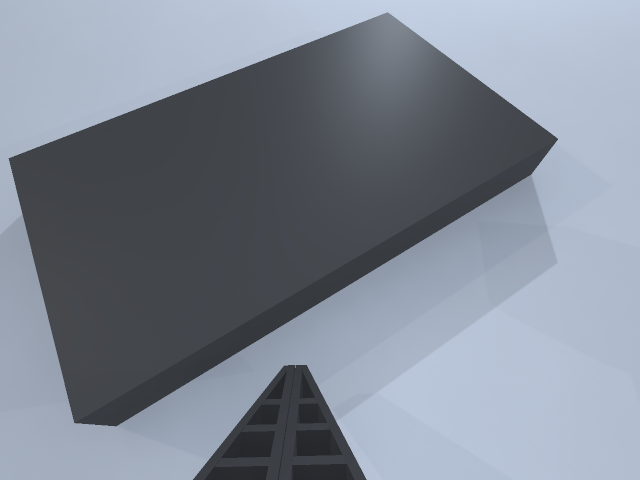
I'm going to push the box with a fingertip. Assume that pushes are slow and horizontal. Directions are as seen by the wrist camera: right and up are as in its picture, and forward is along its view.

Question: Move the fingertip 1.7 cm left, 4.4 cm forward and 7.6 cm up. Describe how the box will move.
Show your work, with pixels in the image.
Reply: The push goes from (295, 378) to (266, 178).
In the image, it goes mostly up.
The center of mass is at (286, 166).
The push's line passes left of the center of mass.
Pushing up, left of the center of mass, turns it clockwise.
Answer: It slides, and turns clockwise by about 10° (seen from above).

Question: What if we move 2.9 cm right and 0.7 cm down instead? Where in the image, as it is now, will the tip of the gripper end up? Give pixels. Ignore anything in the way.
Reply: (379, 397)

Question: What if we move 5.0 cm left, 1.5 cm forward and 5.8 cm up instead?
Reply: (169, 213)
